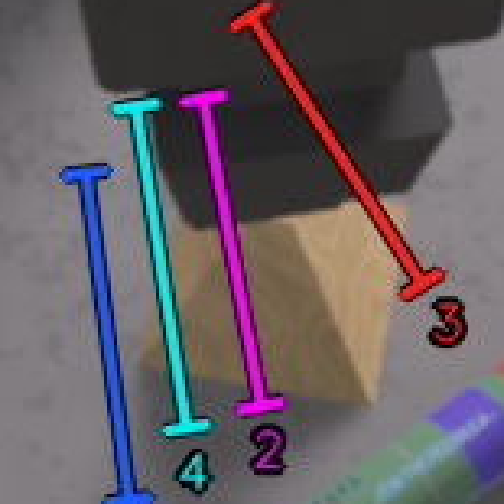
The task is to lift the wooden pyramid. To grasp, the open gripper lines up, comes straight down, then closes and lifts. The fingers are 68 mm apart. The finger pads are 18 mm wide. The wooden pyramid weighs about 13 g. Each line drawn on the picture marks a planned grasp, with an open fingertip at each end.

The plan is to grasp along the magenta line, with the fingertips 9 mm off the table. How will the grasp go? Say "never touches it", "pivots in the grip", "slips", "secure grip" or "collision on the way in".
slips
